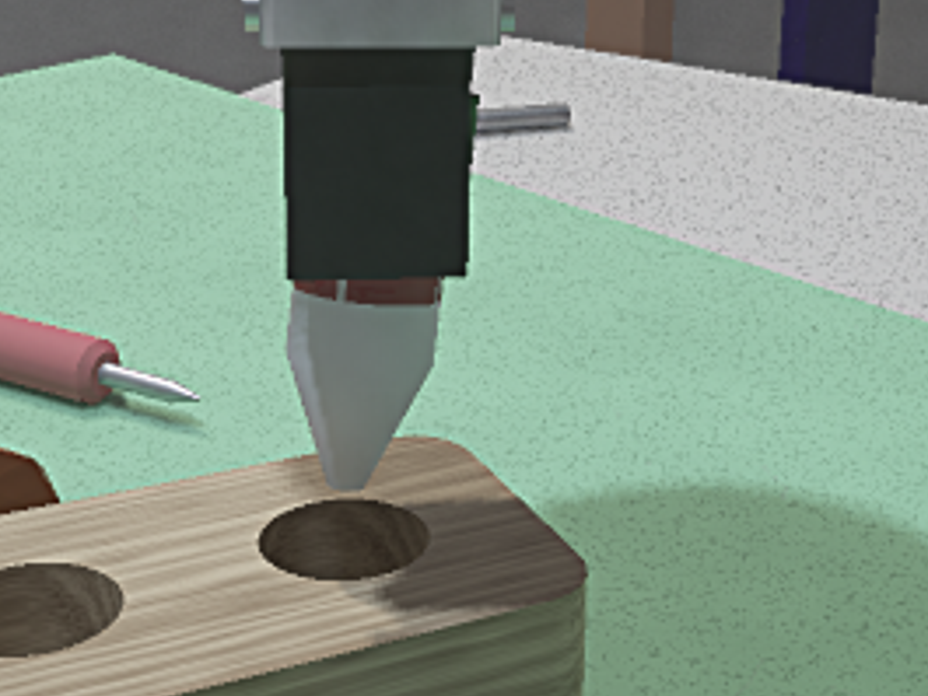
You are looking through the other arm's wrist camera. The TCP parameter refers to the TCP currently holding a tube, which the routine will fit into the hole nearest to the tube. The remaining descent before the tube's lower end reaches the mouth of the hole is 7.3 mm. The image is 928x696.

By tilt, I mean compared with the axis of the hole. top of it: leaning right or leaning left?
right
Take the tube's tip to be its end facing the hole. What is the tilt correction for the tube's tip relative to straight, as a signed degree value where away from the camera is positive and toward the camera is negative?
+12°
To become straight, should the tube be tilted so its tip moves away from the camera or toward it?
It should be tilted so its tip moves away from the camera.
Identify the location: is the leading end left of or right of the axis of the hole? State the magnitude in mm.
Right, 0.2 mm
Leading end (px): (345, 486)
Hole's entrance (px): (344, 538)
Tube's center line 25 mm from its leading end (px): (367, 291)
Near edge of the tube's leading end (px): (346, 491)
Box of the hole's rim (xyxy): [257, 498, 429, 581]
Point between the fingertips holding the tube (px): (372, 222)
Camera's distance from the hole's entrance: 26.1 cm
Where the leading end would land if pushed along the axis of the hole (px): (346, 538)
